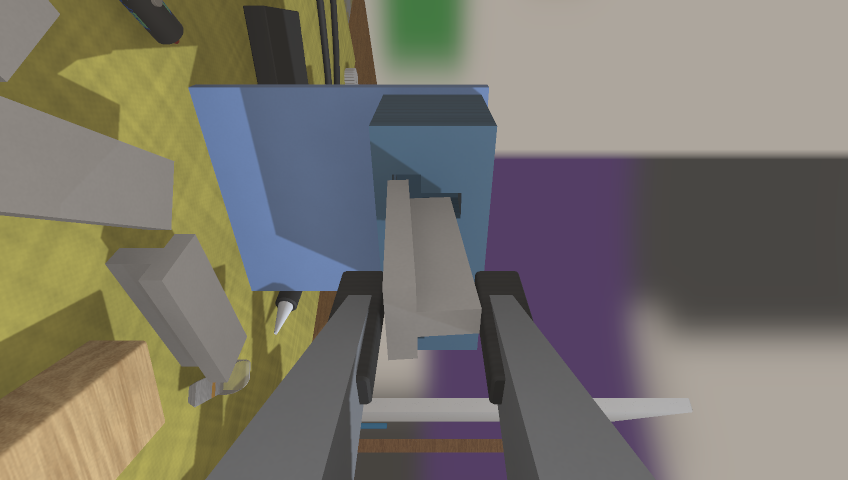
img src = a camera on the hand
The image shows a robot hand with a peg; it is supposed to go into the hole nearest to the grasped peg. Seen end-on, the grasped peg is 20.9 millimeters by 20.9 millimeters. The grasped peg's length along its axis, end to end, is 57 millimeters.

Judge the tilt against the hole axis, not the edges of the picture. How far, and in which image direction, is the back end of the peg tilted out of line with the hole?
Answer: 4° to the right
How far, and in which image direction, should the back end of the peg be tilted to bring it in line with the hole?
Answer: 4° to the left
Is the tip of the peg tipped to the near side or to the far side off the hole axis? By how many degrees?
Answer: far side, 2 degrees
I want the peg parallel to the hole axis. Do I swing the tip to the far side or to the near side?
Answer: near side
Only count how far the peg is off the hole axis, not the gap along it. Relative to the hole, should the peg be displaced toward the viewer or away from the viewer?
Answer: Away from the viewer
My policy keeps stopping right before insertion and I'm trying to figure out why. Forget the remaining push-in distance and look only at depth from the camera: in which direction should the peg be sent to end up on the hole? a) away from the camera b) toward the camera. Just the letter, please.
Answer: a
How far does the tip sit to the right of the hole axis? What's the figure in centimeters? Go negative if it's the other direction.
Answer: -0.27
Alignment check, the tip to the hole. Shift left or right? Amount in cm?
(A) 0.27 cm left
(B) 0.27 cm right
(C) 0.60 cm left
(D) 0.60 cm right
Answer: B
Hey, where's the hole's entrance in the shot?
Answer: (427, 205)
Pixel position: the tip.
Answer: (419, 207)
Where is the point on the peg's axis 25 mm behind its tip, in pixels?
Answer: (424, 246)
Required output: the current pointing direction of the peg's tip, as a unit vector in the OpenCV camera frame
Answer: [-0.08, -0.50, 0.86]
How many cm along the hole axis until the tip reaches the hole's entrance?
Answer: 0.33 cm
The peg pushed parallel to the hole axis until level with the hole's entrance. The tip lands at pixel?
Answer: (419, 203)
